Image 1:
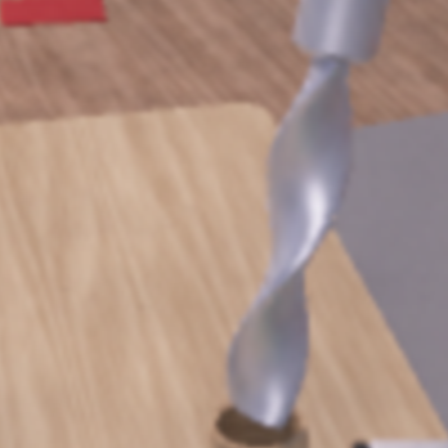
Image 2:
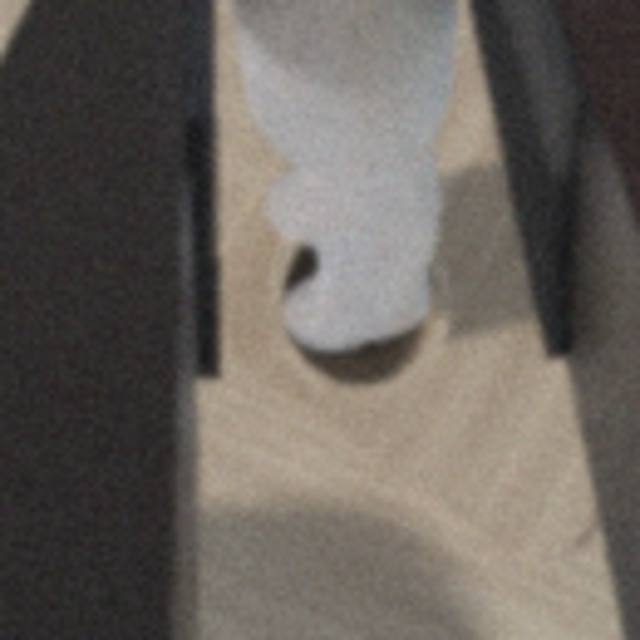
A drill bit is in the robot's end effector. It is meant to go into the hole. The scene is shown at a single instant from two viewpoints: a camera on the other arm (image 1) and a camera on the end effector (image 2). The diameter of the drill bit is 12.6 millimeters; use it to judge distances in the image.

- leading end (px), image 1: [256, 410]
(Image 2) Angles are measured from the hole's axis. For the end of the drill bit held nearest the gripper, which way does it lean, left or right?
left
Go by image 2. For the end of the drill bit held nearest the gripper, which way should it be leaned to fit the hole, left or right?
right
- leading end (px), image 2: [357, 304]
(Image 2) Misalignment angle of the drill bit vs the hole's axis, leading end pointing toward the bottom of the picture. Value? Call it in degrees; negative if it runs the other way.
15
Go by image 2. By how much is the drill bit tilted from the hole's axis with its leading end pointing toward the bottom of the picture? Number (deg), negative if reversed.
15
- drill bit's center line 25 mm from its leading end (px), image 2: [354, 223]
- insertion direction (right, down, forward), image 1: [0.02, 0.85, 0.53]
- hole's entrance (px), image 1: [258, 423]
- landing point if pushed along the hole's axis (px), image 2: [356, 303]
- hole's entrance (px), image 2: [359, 299]
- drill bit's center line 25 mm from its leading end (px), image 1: [288, 260]
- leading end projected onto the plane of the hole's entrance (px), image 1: [255, 423]
